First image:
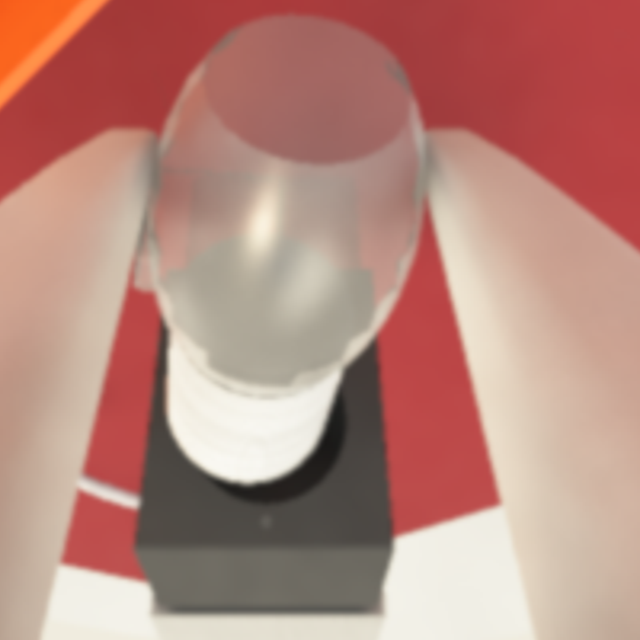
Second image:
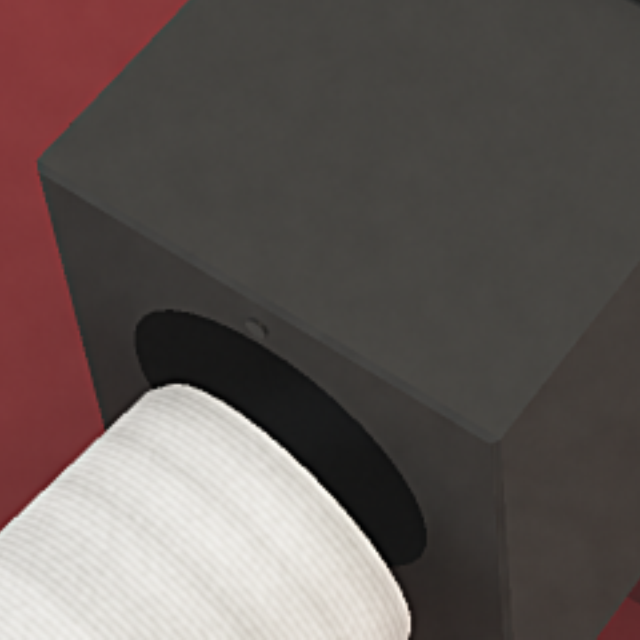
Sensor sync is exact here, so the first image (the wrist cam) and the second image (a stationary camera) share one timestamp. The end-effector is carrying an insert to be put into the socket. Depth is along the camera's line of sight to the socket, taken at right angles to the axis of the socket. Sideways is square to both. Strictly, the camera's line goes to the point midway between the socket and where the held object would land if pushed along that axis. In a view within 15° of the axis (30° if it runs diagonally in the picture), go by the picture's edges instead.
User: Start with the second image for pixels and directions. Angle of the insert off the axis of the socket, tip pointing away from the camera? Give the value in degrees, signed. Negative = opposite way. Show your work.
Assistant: If it were straight, the insert would be seen about 71° from end-on
It's seen about 76° from end-on
Its back end leans 76 - 71 = 5° further from the camera, so its tip points nearer to the camera
Answer: -5
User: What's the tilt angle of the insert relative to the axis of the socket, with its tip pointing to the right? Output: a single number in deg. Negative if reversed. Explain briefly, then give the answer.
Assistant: Tip at (284, 512)
10 mm back along its center line: (198, 599)
If it were straight, that would be at (208, 605)
The difference has a component of 11.9 px to the left
At about 12.32 px/mm, that's 11.9 / 12.32 = 1.0 mm
Its back end leans asin(1.0 / 10) = 6° that way, so its tip points to the right
Answer: 6
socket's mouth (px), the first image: (267, 417)
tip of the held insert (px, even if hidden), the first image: (246, 400)
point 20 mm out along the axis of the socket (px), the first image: (265, 371)
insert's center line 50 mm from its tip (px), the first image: (276, 249)
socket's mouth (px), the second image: (278, 440)
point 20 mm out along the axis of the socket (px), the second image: (125, 624)
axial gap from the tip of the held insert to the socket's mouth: 4.5 mm
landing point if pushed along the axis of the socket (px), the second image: (317, 472)
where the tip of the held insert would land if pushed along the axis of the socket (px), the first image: (247, 410)
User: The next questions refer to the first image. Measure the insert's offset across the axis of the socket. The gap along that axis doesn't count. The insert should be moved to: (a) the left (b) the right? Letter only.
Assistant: b
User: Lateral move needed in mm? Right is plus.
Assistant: 3.8 mm
